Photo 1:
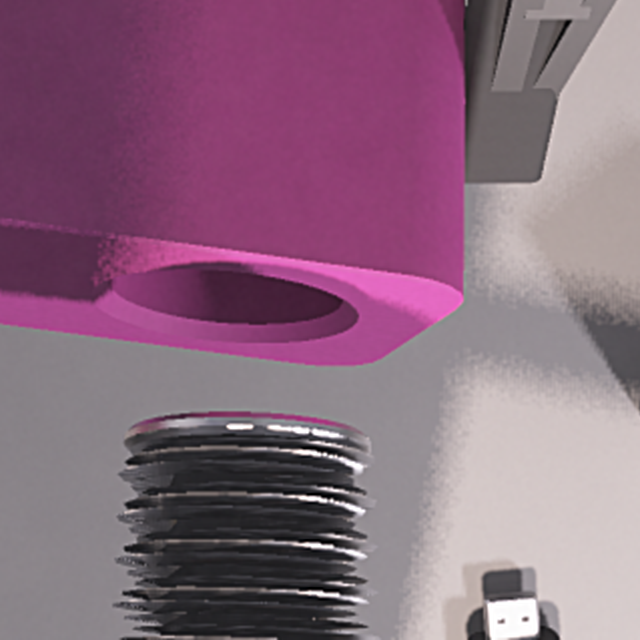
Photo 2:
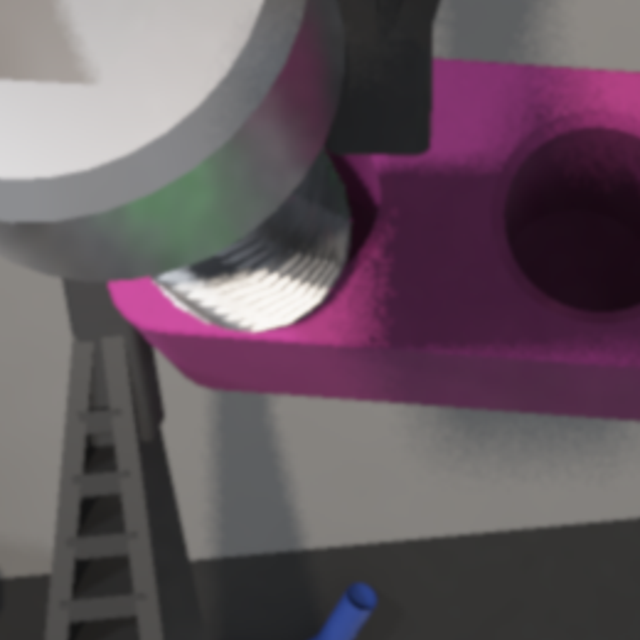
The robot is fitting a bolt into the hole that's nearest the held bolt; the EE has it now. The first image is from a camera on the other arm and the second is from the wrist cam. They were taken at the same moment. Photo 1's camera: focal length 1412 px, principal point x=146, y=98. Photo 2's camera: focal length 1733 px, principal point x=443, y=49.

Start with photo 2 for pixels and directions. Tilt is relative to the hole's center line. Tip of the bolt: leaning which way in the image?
Right
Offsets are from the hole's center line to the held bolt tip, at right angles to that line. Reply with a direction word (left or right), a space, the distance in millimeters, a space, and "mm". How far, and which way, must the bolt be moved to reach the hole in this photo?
right 2 mm
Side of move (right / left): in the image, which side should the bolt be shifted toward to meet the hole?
Right
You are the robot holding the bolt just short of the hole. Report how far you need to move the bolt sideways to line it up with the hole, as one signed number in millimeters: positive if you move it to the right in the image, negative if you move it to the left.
+2 mm
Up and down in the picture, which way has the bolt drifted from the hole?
Down
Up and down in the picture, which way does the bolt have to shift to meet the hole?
Up
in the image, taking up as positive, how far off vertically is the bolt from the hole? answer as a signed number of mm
-7 mm
